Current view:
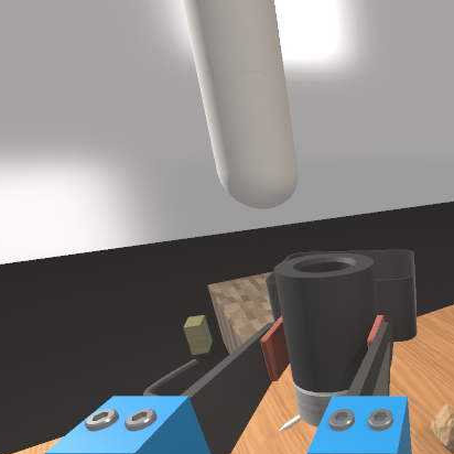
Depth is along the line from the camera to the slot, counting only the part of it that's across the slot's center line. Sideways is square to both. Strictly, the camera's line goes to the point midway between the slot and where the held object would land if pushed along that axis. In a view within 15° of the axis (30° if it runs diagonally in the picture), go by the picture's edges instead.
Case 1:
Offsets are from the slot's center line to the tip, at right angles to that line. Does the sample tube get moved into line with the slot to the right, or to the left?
right
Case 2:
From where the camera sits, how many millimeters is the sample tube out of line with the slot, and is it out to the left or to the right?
12.9 mm, to the left
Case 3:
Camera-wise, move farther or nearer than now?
Farther
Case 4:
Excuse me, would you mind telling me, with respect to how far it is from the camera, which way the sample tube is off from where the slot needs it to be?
Too near the camera
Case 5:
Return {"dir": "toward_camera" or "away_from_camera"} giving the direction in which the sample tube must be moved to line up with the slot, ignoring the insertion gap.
{"dir": "away_from_camera"}
